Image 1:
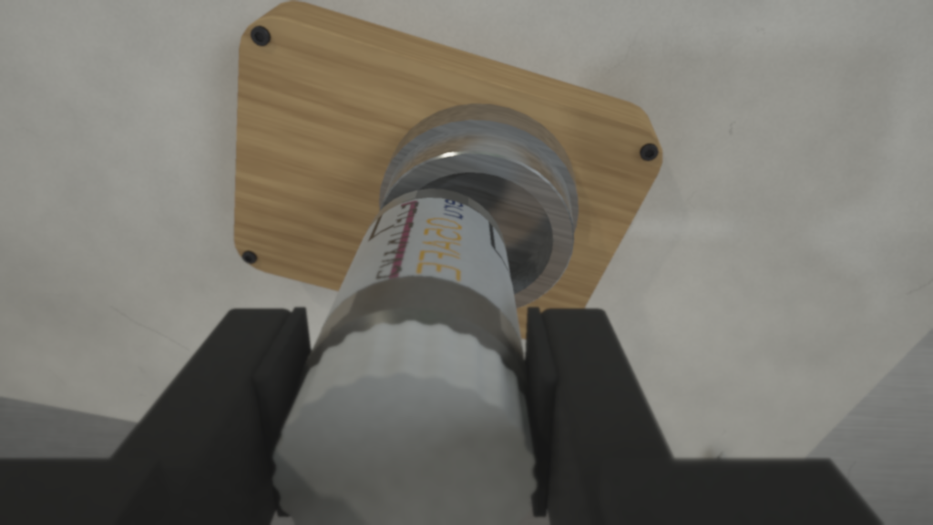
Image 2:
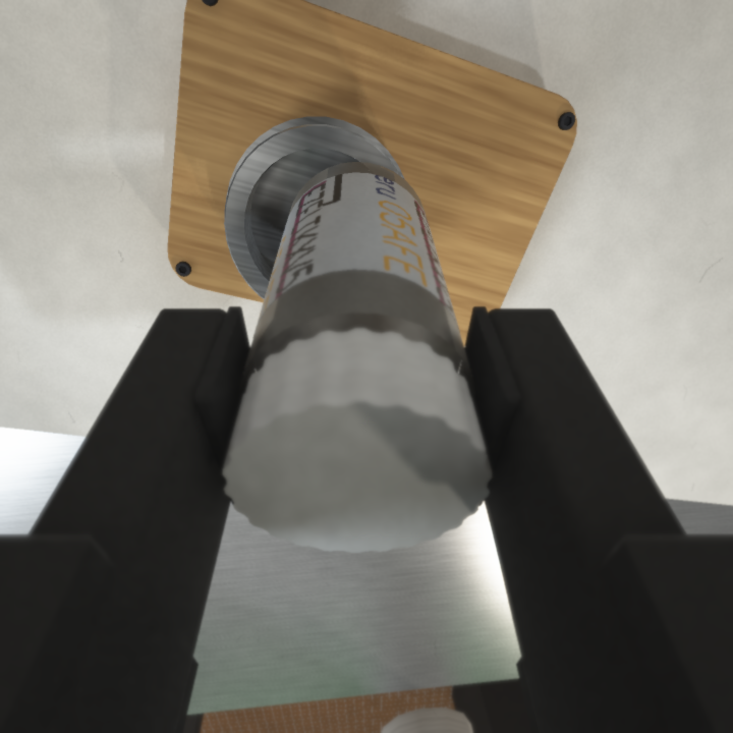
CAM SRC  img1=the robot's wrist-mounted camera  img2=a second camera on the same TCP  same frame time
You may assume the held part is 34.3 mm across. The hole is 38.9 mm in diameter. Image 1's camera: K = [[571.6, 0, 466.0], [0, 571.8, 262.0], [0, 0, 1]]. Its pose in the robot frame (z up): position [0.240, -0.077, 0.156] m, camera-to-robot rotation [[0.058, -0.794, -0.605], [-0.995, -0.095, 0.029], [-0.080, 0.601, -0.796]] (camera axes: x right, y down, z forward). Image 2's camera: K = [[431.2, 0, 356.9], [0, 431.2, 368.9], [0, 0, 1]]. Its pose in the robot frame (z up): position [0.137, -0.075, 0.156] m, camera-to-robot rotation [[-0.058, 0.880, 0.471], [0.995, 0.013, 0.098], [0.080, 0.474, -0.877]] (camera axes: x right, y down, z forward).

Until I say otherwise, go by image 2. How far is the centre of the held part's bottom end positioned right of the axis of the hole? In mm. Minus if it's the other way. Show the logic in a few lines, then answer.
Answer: Leading end at (357, 231), hole at (320, 232)
Gap along the axis ≈ 4.9 mm
Pushed straight in, it lands at (355, 228)
Its miss has a component of 35.3 px right
Scale that way ≈ 3.84 px/mm
Offset = 35.3 / 3.84 = 9.2 mm
Final answer: 9.2

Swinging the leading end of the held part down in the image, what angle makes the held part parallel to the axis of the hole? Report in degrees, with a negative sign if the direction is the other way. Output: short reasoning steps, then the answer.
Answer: Leading end at (357, 231)
50 mm back along its center line: (357, 363)
If it were straight, that would be at (384, 297)
The difference has a component of 69.8 px down in the image
At about 5.86 px/mm, that's 69.8 / 5.86 = 11.9 mm
Its back end leans asin(11.9 / 50) = 14° that way, so its leading end points up in the image
Final answer: 14

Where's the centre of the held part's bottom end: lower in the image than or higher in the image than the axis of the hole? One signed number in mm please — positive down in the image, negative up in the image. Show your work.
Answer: Leading end at (357, 231), hole at (320, 232)
Gap along the axis ≈ 4.9 mm
Pushed straight in, it lands at (355, 228)
Its miss has a component of 3.2 px up in the image
Scale that way ≈ 3.97 px/mm
Offset = 3.2 / 3.97 = 0.8 mm
Final answer: -0.8
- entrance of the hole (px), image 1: (474, 242)
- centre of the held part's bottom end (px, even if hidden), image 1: (435, 254)
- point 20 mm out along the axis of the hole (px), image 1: (467, 294)
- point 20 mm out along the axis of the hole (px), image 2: (321, 249)
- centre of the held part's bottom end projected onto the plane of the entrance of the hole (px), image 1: (437, 243)

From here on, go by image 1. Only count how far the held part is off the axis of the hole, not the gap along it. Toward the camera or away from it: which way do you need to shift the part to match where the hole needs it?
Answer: Toward
